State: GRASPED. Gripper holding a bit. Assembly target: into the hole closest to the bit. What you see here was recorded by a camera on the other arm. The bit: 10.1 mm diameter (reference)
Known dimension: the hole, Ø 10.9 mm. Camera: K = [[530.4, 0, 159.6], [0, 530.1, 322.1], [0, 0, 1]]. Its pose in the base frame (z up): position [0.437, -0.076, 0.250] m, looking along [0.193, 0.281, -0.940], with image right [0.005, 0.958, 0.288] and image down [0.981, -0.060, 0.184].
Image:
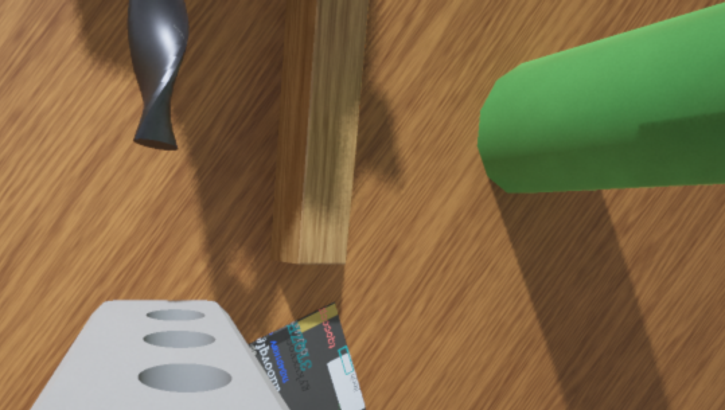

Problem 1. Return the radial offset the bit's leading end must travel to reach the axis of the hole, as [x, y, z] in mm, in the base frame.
[0.0, 4.4, -2.8]
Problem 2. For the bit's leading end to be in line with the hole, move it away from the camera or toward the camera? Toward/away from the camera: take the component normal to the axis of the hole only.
Away
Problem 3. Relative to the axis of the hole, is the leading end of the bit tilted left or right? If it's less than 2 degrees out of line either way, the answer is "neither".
neither
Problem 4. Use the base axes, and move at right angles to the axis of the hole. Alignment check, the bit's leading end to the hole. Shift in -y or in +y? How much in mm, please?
4.4 mm +y
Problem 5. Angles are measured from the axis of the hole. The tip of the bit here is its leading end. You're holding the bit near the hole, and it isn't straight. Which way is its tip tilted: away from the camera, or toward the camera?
toward
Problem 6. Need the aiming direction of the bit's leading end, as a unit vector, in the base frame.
[0.99, -0.05, 0.09]
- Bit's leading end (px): x=156, y=145
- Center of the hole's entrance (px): x=175, y=314
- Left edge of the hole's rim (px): x=146, y=314
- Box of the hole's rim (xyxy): [146, 309, 205, 320]
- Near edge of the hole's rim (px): x=176, y=320
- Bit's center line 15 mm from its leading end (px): x=157, y=50
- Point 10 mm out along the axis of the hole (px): x=175, y=260
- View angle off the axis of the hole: 78.8 degrees
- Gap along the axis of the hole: 29.4 mm
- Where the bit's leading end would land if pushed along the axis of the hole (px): x=156, y=319
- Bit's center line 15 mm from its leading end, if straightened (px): x=156, y=46
